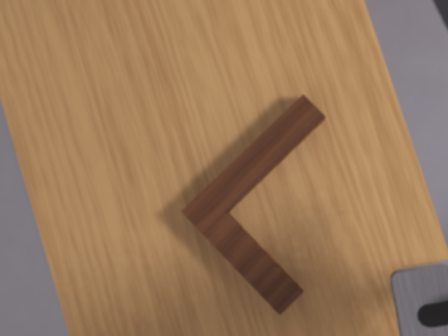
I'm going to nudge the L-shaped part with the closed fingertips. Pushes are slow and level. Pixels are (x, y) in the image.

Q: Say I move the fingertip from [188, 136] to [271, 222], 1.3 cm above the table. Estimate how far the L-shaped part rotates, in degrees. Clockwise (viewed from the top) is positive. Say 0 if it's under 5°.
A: 0
